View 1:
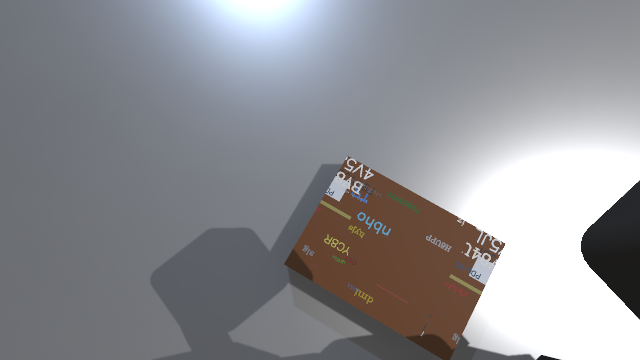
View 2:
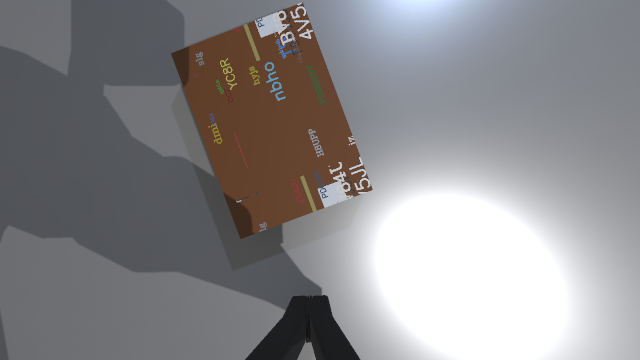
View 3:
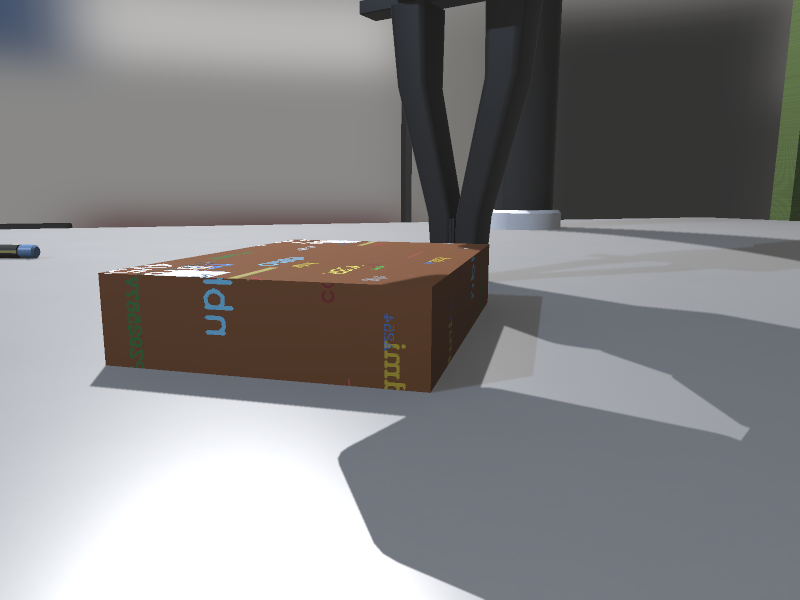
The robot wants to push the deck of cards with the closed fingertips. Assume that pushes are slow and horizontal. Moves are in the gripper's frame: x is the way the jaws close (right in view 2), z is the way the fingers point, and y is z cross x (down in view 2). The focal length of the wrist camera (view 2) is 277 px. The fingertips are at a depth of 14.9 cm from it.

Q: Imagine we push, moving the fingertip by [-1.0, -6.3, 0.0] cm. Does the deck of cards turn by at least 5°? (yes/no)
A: no
